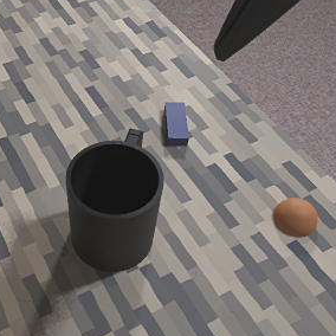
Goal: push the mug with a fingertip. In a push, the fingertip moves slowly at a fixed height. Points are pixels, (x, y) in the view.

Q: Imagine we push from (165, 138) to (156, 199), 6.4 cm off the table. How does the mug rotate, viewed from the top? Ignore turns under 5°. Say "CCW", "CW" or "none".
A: CW

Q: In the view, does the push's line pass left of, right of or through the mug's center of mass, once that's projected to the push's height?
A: Right of it

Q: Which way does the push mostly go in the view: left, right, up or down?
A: down
